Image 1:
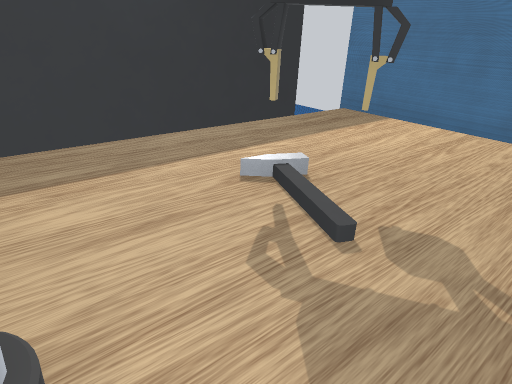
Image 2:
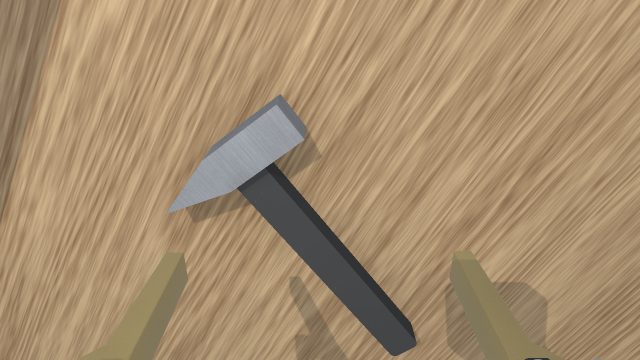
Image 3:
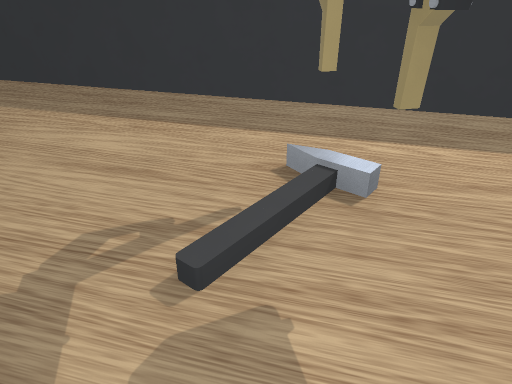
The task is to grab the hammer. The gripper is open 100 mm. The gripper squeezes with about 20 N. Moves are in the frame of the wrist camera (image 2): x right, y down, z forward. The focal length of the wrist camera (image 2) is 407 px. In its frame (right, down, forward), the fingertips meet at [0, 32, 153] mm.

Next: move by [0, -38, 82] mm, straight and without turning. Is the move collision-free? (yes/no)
no

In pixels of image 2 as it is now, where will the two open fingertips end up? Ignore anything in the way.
[231, 170] and [404, 169]
